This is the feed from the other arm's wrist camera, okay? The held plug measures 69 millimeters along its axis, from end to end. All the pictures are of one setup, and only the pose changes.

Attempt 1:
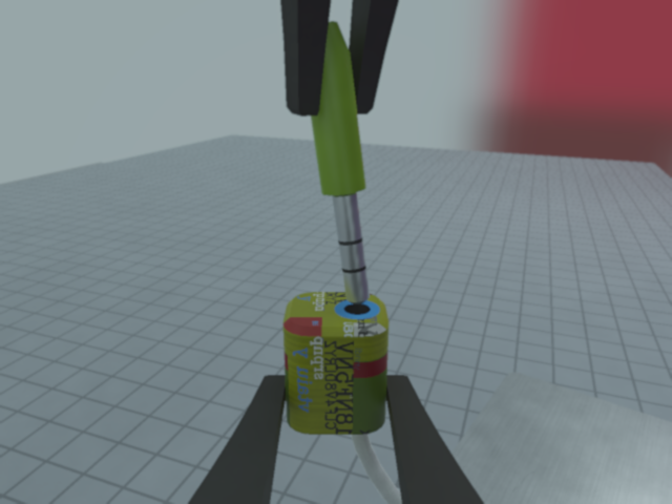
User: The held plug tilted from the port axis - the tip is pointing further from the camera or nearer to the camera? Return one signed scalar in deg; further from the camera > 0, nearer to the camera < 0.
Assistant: -4
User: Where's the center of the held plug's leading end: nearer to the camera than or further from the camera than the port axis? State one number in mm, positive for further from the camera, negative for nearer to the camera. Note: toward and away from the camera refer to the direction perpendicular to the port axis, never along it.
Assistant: 1.4
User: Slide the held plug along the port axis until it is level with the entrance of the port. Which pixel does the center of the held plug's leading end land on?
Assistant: (358, 306)

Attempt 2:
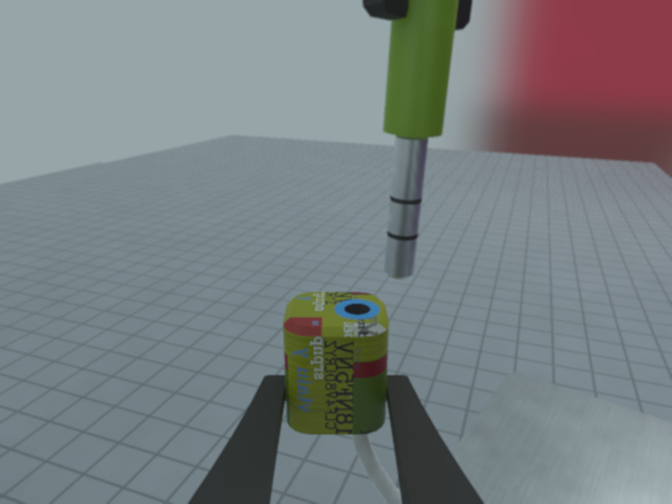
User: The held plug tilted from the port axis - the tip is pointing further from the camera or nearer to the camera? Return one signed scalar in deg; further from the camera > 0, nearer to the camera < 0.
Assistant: 2
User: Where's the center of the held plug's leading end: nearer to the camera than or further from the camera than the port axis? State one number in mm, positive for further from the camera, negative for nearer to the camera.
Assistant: -22.6
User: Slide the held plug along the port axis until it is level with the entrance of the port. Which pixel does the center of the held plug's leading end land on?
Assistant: (395, 354)
